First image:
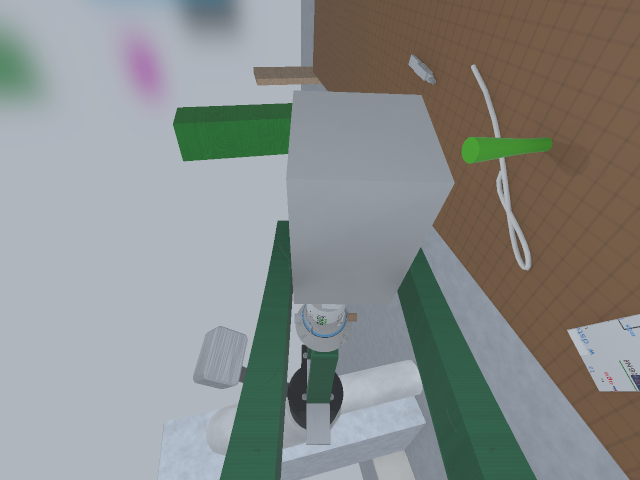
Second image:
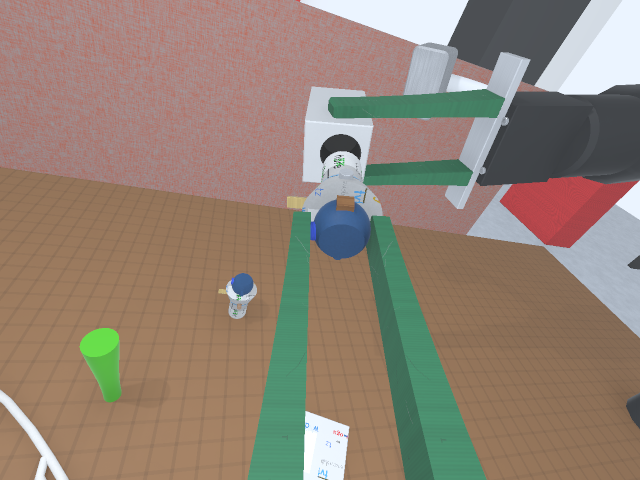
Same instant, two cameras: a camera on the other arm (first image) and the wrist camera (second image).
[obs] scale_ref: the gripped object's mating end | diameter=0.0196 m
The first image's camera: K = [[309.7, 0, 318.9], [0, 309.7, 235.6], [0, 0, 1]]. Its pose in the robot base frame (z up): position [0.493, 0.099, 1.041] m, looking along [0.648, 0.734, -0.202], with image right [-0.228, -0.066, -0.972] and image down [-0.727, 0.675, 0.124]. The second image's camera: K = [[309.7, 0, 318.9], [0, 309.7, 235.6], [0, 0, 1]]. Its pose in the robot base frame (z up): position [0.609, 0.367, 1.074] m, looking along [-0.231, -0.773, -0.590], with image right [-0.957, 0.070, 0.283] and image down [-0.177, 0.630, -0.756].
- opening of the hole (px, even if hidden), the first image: (336, 269)
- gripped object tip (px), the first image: (327, 293)
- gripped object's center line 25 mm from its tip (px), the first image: (324, 312)
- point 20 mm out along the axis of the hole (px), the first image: (333, 291)
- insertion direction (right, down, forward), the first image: [0.04, -0.59, -0.80]
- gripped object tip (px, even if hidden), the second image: (341, 168)
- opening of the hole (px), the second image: (340, 154)
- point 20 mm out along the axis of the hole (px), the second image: (341, 171)
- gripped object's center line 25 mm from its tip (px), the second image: (341, 195)
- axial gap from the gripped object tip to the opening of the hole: 22 mm
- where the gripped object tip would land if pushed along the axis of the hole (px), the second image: (341, 149)
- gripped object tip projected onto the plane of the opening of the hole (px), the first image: (330, 269)
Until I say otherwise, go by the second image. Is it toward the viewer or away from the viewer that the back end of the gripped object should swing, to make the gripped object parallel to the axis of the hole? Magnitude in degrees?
0 degrees
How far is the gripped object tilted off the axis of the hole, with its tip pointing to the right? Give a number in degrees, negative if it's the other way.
1
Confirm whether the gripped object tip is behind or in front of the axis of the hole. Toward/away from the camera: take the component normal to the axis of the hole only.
in front
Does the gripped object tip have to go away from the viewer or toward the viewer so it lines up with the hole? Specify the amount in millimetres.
3 mm away
